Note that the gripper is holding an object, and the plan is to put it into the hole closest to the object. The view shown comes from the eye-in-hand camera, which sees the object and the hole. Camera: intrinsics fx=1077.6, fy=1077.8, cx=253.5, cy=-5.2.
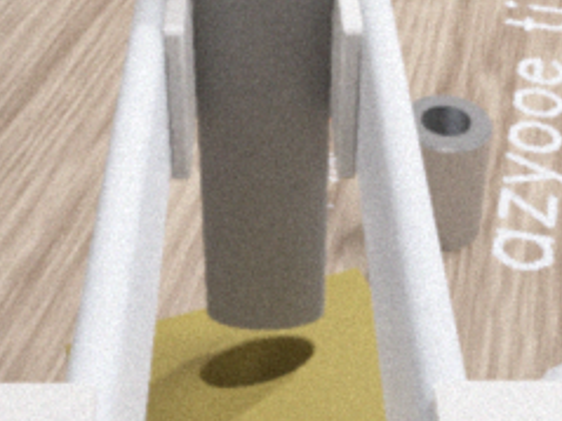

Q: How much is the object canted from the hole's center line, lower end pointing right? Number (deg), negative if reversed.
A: 0
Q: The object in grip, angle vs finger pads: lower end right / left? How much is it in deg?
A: 0 deg
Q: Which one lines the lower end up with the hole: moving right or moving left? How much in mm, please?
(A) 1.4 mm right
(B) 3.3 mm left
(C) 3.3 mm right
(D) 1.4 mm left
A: D
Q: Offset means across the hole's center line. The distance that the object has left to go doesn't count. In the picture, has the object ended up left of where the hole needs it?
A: No
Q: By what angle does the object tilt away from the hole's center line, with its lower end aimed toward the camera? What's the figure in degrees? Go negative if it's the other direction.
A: 0
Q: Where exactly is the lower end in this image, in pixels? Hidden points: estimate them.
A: [265, 314]
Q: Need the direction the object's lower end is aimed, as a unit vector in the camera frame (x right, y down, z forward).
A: [0.01, 0.86, 0.51]
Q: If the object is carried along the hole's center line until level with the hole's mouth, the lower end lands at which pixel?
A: [266, 351]
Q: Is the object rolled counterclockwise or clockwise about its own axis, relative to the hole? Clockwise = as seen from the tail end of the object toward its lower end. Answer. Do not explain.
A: Clockwise
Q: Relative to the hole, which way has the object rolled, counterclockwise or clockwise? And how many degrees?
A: 19 deg clockwise
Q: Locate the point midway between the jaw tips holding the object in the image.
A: [262, 11]
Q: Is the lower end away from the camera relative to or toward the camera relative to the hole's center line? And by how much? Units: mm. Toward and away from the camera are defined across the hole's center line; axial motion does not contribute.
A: 1.8 mm away
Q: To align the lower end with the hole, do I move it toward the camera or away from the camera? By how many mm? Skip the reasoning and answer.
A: 1.8 mm toward
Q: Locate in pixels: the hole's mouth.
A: [257, 360]
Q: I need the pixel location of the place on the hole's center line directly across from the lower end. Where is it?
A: [256, 323]
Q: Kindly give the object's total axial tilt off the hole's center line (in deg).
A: 0
